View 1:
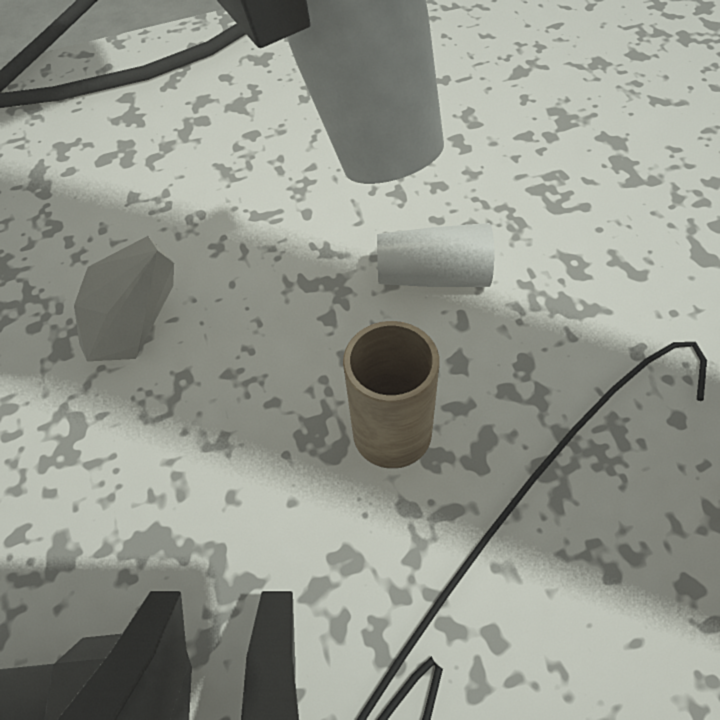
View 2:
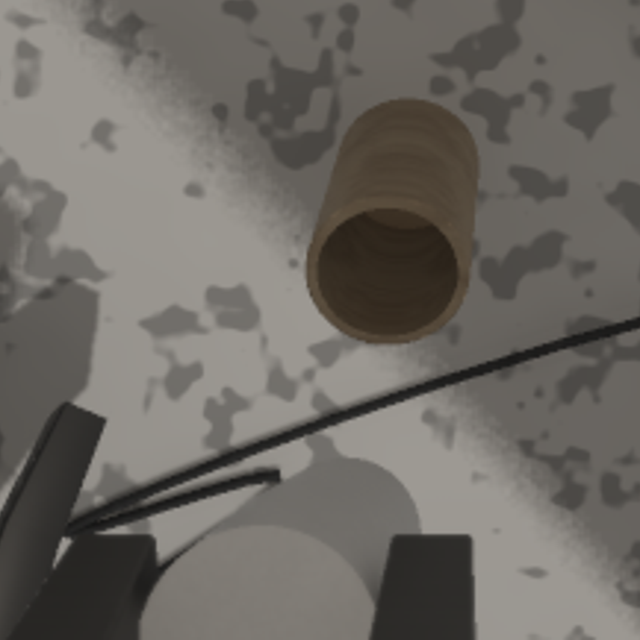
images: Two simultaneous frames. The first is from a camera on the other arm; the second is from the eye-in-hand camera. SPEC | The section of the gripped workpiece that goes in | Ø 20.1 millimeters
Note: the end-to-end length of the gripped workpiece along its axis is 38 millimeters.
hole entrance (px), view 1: (391,359)
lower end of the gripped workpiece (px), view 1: (393,156)
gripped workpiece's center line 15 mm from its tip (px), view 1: (368,64)
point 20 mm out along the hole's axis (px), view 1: (390,311)
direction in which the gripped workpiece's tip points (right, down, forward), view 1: [0.29, 0.71, 0.64]
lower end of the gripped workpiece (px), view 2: (344,536)
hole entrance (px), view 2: (387,272)
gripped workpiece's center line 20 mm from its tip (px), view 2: (304,591)
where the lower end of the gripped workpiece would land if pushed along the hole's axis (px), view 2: (392,276)
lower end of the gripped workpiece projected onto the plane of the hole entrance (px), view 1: (394,359)
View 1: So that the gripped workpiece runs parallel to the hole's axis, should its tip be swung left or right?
left
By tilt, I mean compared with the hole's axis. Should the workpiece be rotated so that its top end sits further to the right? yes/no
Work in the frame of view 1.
yes
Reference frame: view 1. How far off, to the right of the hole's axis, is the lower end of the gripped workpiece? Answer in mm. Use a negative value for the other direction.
0.9
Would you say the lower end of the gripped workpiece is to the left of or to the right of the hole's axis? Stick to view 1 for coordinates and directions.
right
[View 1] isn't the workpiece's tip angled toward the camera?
yes
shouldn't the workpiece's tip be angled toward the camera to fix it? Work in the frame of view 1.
no
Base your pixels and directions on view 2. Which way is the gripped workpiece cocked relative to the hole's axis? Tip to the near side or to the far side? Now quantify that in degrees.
19° to the far side
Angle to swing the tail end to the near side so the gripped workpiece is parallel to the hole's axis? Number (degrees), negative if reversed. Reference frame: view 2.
-19
